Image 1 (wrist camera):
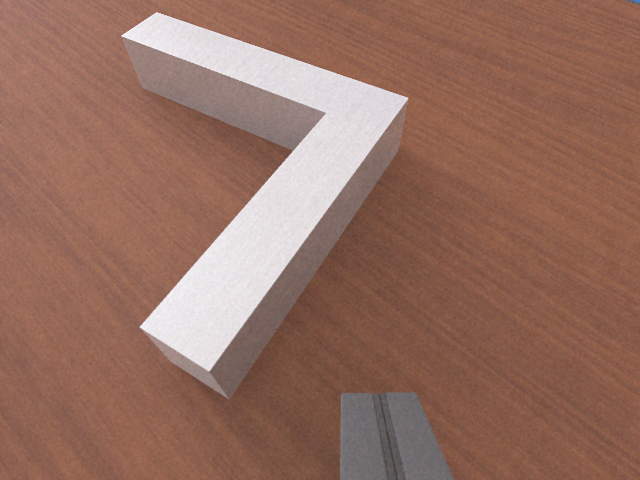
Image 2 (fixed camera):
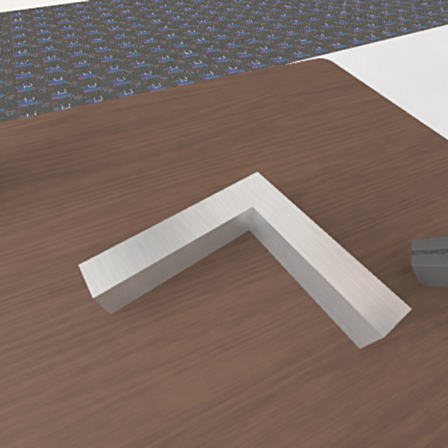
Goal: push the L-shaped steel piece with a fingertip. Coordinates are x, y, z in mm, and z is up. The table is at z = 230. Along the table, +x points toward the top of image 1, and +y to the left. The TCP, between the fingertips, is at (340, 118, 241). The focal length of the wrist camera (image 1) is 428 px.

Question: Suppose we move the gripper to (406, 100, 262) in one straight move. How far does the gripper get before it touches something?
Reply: All the way
